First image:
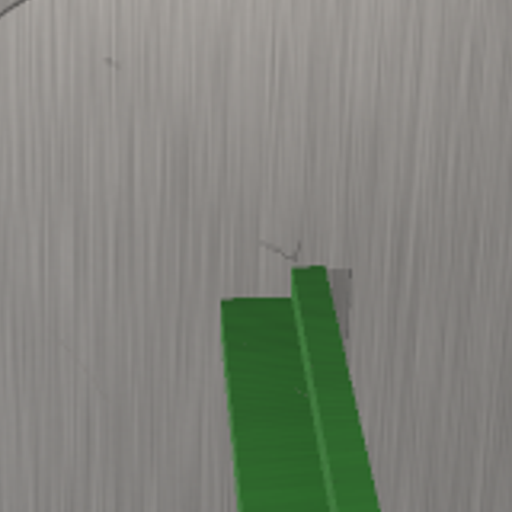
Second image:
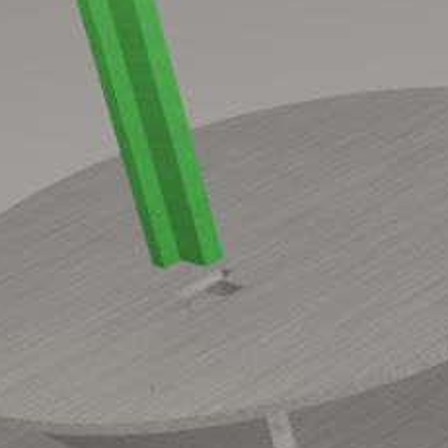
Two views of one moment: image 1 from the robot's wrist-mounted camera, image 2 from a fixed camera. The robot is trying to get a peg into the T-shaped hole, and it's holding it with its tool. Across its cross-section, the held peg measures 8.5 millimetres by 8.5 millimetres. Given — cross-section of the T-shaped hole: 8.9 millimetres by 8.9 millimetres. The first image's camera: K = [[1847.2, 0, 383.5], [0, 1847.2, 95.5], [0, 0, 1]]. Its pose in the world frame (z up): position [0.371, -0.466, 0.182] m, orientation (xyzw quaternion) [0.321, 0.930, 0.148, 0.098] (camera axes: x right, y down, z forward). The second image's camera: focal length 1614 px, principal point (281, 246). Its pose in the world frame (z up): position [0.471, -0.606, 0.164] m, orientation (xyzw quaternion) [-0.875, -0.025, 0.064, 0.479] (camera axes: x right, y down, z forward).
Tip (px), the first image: (272, 314)
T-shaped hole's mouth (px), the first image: (297, 315)
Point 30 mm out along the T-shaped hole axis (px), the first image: (333, 508)
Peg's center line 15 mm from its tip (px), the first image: (286, 406)
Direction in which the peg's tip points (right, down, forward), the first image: [-0.13, -0.35, 0.93]
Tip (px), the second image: (195, 257)
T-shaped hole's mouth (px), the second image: (215, 286)
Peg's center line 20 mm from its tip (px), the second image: (157, 119)
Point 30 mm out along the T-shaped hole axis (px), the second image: (160, 84)
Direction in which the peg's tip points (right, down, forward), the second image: [0.23, 0.90, 0.38]
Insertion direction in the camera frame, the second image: [0.23, 0.90, 0.38]
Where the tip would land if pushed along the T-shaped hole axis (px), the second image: (208, 301)
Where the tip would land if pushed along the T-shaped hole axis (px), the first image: (266, 278)
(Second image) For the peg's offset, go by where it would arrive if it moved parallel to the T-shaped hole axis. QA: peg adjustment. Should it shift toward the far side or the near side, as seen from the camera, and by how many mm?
Far side, 4.2 mm
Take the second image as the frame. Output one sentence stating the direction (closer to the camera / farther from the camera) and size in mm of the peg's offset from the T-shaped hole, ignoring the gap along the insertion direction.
The peg is 4.2 mm closer to the camera.
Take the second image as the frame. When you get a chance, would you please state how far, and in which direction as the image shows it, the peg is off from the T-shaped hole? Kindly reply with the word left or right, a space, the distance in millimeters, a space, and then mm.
left 1.6 mm
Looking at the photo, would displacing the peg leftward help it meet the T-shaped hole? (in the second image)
No
